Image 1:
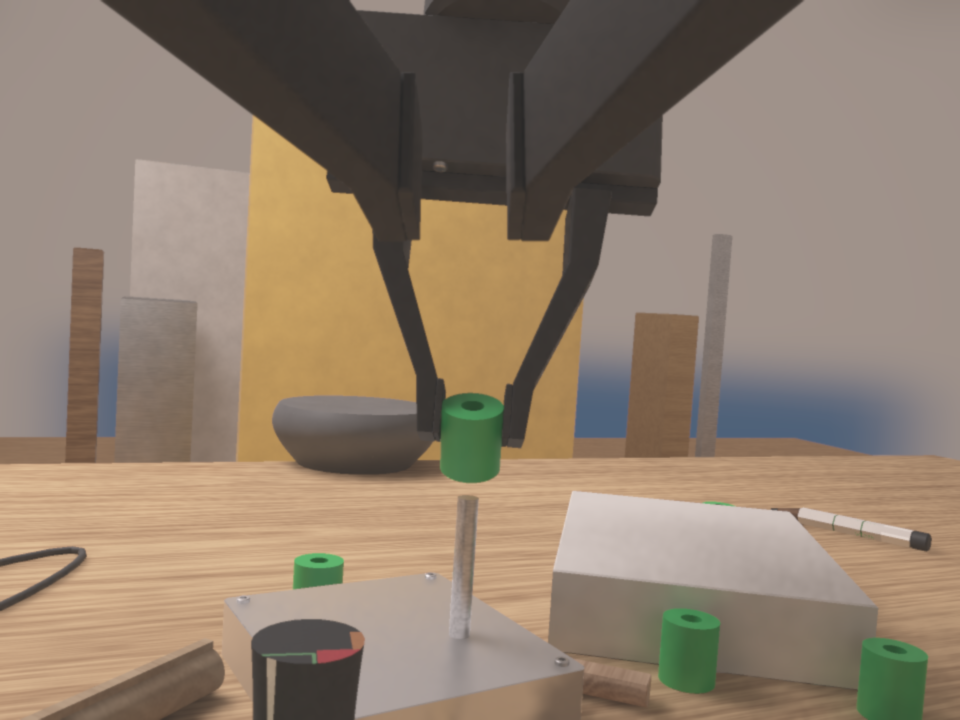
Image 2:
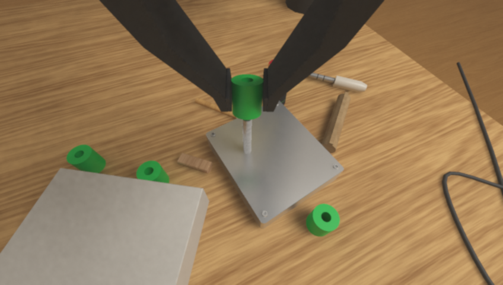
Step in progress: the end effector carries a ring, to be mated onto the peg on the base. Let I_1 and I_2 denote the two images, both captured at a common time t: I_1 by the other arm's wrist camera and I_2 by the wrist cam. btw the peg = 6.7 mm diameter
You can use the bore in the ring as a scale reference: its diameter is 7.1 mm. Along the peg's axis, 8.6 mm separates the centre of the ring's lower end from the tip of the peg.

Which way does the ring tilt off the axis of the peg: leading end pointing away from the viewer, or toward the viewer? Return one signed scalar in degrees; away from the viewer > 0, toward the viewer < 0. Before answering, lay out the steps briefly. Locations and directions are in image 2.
If it were straight, the ring would be seen about 41° from end-on
It's seen about 61° from end-on
Its tail end leans 61 - 41 = 20° away from the viewer, so its leading end points toward the viewer
Final answer: -20
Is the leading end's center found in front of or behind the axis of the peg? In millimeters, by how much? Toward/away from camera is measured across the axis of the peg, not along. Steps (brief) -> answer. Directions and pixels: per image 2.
Image 2: leading end at (246, 112), peg at (246, 117)
Image 1: leading end at (470, 468), peg at (468, 497)
Let g be the gap along the axis, d the offset away from image 2's camera, and s the offset to the right in image 2
s ≈ 0.0 mm
In image 2 it looks 3.3 mm out along the axis: 0.64 g + 0.77 d = 3.3
In image 1 it looks 9.1 mm out along the axis: 0.98 g - 0.22 d = 9.1
Solving: g = 8.6 mm, d = -2.9 mm
Final answer: 2.9 mm in front
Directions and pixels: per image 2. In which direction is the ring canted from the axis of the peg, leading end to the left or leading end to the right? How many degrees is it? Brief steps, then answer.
Leading end at (246, 112)
20 mm back along its center line: (247, 82)
If it were straight, that would be at (246, 89)
The difference has a component of 0.7 px to the right
At about 1.73 px/mm, that's 0.7 / 1.73 = 0.4 mm
Its tail end leans asin(0.4 / 20) = 1° that way, so its leading end points to the left
Final answer: 1° left
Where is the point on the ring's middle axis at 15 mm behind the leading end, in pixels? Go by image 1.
(471, 425)
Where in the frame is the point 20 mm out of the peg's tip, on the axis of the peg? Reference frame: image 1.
(472, 433)
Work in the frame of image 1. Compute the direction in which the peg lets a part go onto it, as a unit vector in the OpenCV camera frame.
[-0.06, 1.00, 0.06]
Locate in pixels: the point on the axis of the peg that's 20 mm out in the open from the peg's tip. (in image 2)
(246, 96)
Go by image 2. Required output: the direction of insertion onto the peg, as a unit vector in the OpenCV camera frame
[-0.01, 0.55, 0.84]
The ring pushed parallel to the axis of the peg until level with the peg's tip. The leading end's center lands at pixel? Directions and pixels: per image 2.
(247, 121)
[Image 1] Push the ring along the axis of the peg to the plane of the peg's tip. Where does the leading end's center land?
(468, 495)
